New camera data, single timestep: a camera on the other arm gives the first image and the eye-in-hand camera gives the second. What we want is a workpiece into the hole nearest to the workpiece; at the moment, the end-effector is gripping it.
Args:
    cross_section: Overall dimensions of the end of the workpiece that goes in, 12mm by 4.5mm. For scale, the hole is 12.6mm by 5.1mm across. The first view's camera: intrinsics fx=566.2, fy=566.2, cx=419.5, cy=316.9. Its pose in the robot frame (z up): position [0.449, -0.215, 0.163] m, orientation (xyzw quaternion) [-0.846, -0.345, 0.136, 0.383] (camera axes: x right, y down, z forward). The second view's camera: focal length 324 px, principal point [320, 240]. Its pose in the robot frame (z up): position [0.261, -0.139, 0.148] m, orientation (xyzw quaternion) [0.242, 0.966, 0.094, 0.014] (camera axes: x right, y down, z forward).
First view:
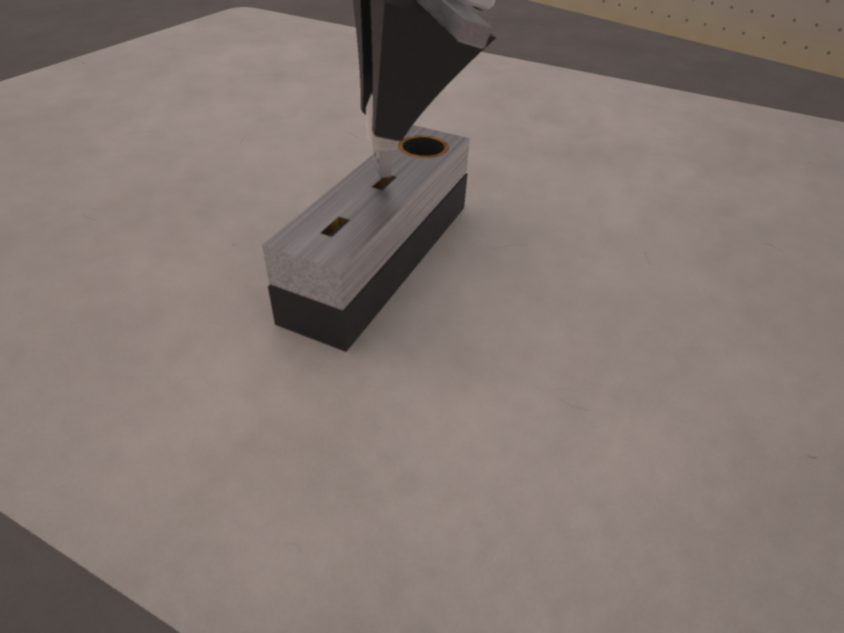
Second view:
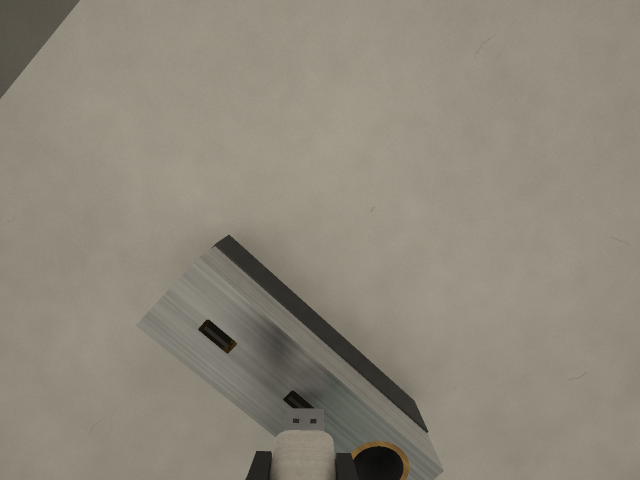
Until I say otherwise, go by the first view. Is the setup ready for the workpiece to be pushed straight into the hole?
Not yet. Turn the workpiece 42° clockwise, as seen from its back end. Shift the workpiece 0.8 mm to the right and 1.2 mm toward the viewer. Then guide it straight in.
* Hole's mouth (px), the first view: [384, 182]
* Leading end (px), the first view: [382, 170]
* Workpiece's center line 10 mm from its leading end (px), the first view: [382, 146]
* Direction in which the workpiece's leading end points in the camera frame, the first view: [-0.04, 0.75, 0.66]
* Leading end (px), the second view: [304, 414]
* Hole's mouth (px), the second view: [301, 406]
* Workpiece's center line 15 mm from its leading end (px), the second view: [303, 453]
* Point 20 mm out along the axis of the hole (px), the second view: [298, 456]
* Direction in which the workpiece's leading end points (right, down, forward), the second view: [-0.02, -0.20, 0.98]
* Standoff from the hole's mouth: 4.4 mm
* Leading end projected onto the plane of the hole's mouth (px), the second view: [305, 404]
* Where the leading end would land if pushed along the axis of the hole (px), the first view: [382, 180]
